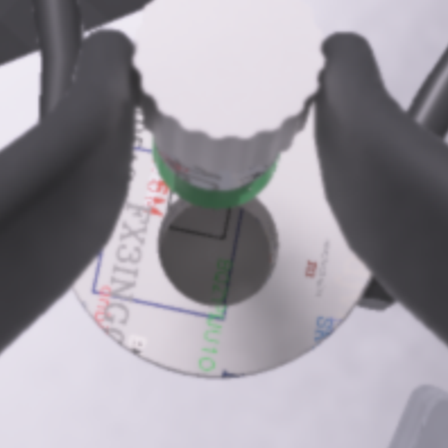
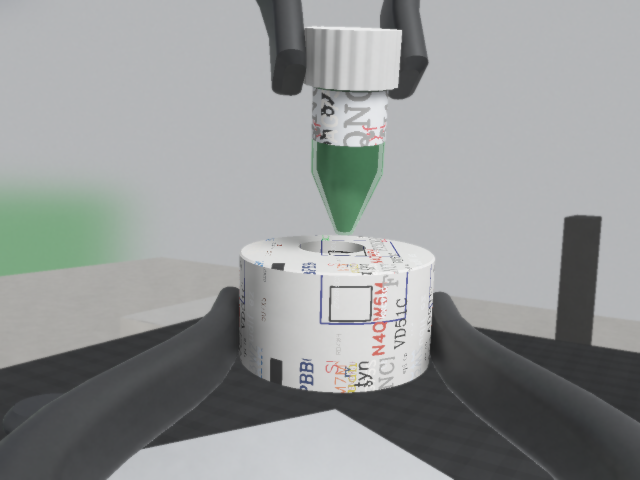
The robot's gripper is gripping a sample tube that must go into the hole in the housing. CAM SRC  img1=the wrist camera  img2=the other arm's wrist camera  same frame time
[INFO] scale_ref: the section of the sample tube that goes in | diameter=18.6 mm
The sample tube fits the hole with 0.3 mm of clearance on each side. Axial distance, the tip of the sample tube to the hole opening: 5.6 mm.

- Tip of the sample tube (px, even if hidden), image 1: (211, 182)
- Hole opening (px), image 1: (218, 243)
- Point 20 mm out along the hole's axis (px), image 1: (220, 230)
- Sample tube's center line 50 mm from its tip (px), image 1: (228, 54)
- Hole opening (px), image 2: (332, 246)
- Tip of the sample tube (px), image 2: (343, 232)
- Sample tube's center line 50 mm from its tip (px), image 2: (352, 36)
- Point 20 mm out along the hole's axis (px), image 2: (334, 176)
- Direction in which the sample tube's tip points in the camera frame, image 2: [-0.03, 0.94, 0.35]
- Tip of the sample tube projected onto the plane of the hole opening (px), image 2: (343, 253)
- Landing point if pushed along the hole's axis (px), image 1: (210, 187)
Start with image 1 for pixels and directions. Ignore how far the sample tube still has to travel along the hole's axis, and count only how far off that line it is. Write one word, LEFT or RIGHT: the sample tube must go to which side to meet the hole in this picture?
RIGHT
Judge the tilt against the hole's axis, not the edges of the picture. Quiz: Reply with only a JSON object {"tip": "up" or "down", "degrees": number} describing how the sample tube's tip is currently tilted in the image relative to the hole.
{"tip": "down", "degrees": 10.5}
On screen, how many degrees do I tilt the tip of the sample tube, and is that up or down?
10.5°, up
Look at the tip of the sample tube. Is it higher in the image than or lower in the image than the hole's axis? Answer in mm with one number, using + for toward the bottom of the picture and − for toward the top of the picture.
-9
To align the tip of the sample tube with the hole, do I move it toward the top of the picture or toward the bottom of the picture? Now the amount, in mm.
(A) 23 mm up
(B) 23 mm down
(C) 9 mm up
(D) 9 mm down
D
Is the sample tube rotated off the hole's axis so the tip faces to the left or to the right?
Left
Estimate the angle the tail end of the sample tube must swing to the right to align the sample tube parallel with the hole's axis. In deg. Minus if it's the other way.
-1.7
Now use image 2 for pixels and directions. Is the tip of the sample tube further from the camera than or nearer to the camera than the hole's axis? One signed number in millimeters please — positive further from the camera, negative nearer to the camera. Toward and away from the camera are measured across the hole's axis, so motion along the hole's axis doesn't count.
-8
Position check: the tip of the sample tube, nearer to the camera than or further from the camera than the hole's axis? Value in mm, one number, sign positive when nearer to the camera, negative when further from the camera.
+8
